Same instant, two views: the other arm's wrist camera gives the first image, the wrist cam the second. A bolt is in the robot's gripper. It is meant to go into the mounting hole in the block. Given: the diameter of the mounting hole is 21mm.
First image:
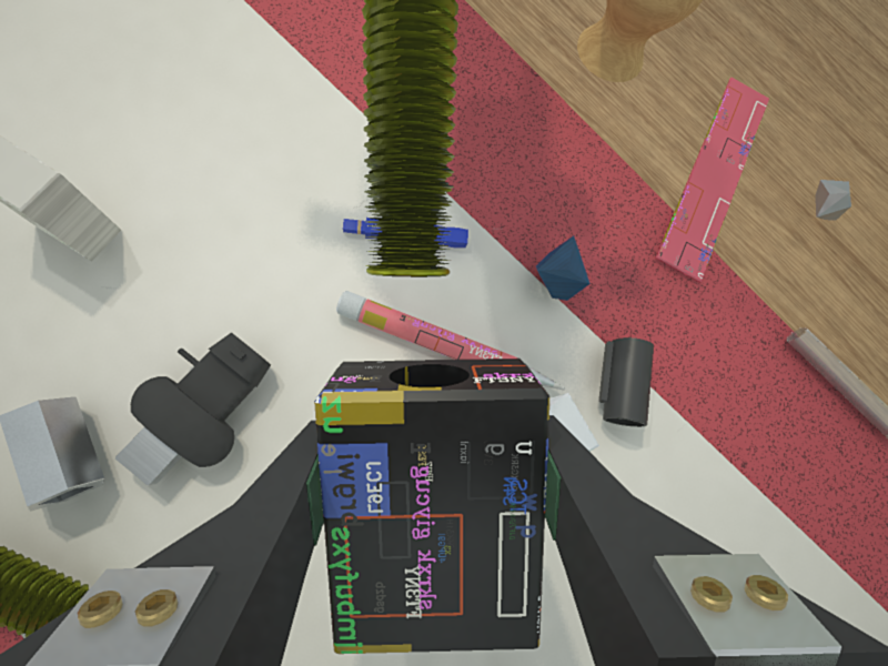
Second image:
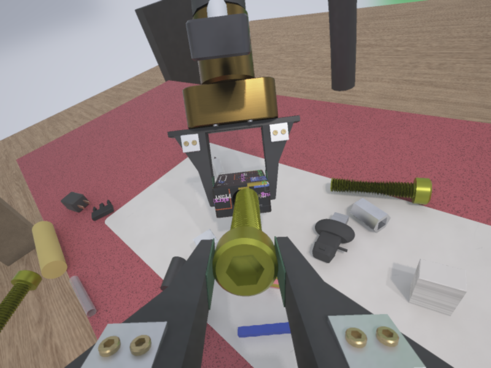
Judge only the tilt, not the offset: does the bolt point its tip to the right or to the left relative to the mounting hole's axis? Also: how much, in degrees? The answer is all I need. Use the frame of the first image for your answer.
Left, 2°
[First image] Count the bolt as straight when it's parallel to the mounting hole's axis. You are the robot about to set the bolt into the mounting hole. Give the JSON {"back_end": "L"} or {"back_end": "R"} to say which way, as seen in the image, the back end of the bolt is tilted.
{"back_end": "R"}
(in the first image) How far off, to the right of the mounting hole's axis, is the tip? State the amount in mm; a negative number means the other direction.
-4.5
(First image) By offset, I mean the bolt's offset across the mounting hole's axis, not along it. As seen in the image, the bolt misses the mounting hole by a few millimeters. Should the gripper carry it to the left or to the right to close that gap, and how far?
To the right, 4.5 mm
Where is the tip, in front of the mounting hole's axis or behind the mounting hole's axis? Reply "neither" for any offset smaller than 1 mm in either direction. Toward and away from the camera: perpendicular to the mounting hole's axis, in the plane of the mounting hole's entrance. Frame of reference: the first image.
In front
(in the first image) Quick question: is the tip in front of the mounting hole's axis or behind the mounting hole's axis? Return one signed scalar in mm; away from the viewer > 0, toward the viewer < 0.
-8.2
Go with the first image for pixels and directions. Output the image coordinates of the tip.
(408, 274)
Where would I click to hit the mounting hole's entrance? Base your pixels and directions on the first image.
(429, 375)
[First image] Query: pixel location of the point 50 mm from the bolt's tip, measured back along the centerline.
(410, 32)
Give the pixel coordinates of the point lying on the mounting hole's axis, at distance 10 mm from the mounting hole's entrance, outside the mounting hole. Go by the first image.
(428, 337)
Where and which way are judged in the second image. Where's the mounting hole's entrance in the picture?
(242, 199)
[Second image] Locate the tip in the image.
(246, 198)
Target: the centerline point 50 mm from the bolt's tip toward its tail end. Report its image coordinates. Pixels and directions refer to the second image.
(246, 221)
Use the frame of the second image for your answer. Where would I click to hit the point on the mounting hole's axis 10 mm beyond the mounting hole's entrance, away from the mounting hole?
(242, 202)
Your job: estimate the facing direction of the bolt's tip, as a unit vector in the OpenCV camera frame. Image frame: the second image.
[0.03, -0.27, 0.96]
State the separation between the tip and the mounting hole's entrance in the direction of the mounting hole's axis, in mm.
26.7 mm
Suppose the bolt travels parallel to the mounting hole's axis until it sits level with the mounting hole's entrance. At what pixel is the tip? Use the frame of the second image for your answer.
(246, 190)
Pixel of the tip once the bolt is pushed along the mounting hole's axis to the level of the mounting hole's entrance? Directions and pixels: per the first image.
(411, 385)
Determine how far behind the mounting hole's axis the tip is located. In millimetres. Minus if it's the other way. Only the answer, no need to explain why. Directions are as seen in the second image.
-8.5
